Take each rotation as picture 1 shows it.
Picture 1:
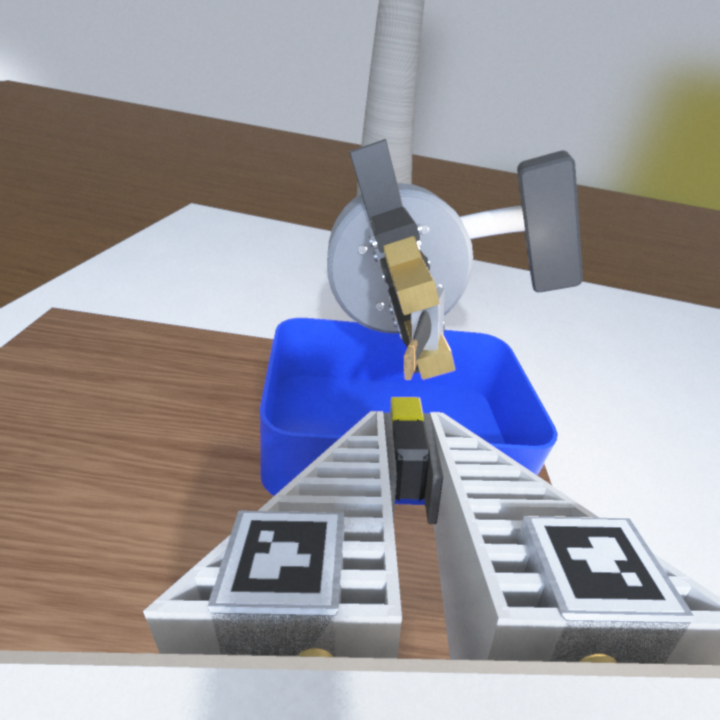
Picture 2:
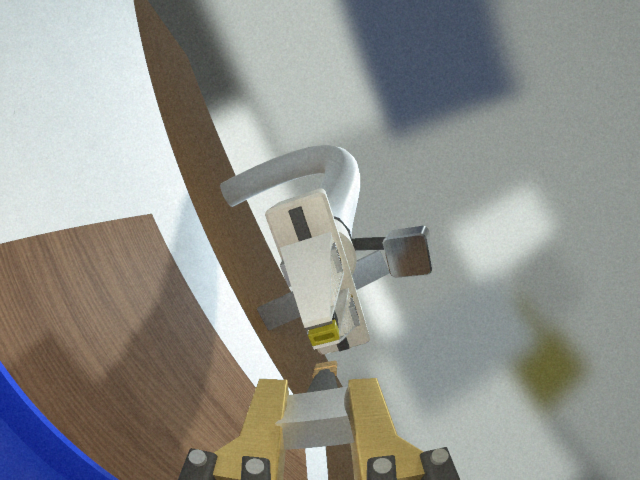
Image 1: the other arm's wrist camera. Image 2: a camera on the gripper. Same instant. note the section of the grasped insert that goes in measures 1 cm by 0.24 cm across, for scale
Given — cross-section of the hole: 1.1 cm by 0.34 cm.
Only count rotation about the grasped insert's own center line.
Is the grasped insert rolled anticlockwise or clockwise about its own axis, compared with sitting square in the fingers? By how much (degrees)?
12.6 degrees clockwise
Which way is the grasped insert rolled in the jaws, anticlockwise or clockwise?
Clockwise
